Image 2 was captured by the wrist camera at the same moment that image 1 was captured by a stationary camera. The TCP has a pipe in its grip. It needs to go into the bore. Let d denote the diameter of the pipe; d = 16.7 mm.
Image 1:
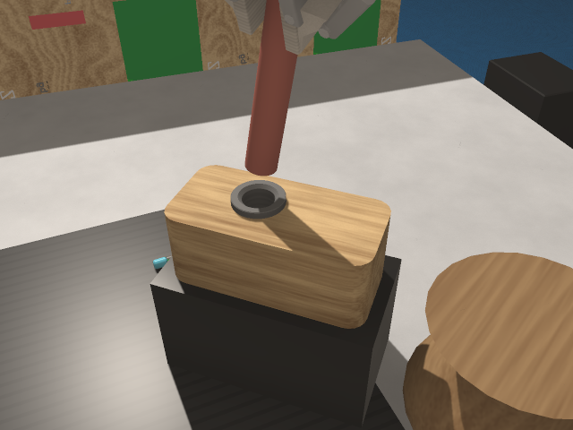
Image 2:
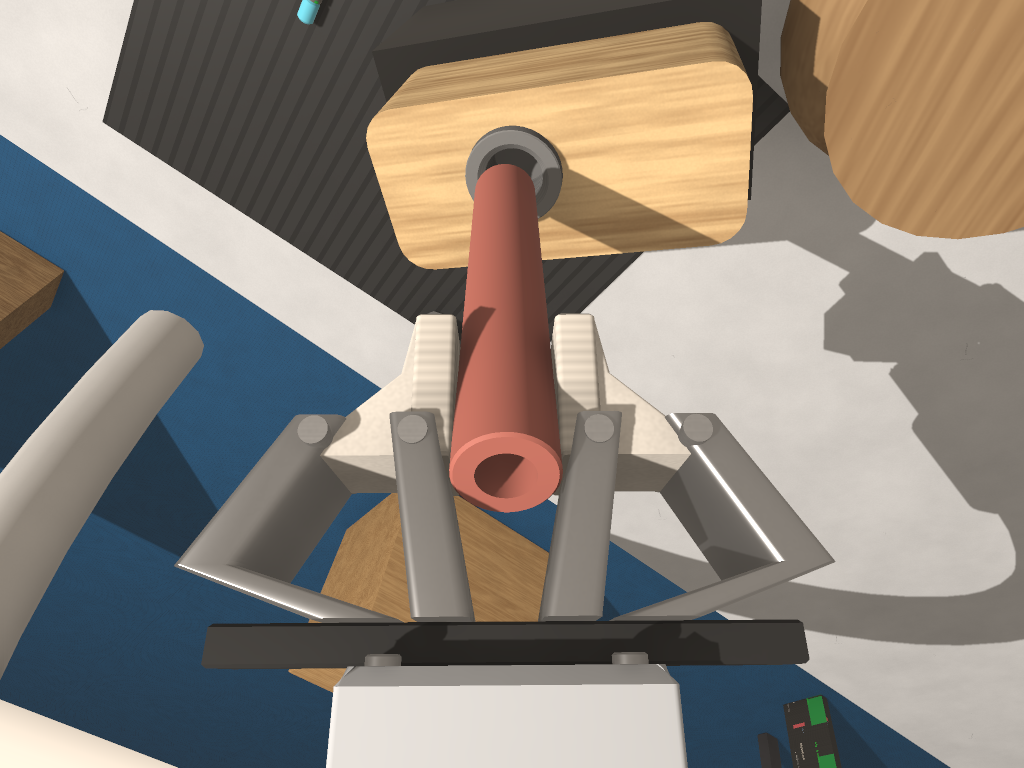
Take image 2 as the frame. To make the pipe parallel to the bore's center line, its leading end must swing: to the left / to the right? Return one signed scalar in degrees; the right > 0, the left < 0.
7
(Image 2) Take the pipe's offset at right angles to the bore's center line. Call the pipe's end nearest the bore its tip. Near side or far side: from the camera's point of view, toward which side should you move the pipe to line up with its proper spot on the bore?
Far side
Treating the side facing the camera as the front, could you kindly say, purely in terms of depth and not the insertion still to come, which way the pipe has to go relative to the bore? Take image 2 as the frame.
Toward the back
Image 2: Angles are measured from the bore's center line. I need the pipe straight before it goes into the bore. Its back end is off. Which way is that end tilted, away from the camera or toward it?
Toward the camera.
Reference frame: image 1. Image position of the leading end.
(261, 166)
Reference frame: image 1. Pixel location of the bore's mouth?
(258, 195)
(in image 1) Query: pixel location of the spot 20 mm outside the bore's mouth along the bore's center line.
(256, 163)
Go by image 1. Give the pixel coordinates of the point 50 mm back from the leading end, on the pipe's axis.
(274, 77)
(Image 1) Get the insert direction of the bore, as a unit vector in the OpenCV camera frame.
[0.00, 0.78, 0.62]
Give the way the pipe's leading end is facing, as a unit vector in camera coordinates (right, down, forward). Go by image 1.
[-0.16, 0.75, 0.64]
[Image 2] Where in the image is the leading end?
(505, 194)
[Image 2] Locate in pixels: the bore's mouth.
(512, 179)
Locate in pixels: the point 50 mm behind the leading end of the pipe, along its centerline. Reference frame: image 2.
(505, 282)
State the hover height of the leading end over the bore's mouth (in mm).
16.8 mm
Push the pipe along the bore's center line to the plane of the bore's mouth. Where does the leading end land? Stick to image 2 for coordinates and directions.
(513, 169)
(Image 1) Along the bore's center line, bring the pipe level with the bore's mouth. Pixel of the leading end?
(262, 192)
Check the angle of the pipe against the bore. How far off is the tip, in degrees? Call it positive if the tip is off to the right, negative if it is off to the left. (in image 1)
-9°
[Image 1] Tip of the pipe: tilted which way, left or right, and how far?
9° to the left
